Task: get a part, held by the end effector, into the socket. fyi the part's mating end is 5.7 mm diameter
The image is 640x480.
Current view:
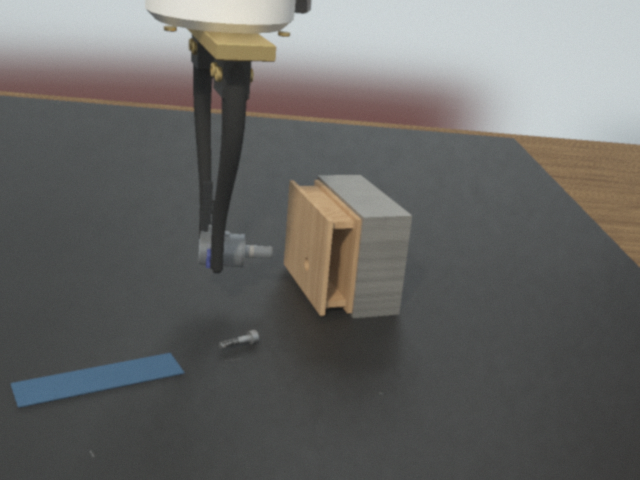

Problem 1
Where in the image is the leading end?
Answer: (271, 252)
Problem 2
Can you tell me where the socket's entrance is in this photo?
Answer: (306, 264)
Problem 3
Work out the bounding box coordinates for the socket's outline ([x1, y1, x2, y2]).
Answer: [304, 257, 308, 270]
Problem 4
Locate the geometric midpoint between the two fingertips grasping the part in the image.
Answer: (210, 257)
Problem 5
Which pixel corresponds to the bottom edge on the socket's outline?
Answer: (307, 270)
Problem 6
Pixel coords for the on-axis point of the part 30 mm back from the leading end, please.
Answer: (207, 248)
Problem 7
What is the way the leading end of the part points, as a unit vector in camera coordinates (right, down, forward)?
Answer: [0.98, 0.07, 0.19]
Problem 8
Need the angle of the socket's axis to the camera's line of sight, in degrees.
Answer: 72 degrees
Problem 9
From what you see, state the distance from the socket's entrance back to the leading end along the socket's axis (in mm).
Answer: 16.9 mm
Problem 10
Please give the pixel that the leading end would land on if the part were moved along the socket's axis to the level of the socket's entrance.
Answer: (306, 251)
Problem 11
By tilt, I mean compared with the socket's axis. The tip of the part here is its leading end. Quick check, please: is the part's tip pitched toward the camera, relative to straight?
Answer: Yes
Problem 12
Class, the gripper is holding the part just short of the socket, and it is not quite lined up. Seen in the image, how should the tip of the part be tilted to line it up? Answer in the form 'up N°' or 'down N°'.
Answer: up 7°
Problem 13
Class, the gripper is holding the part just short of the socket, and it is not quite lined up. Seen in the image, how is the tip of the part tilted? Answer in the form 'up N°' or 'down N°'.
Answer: down 7°
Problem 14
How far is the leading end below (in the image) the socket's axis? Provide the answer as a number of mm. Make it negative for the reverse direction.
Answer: -6.2
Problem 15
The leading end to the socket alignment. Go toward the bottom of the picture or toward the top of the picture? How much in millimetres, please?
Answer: down, 6.2 mm
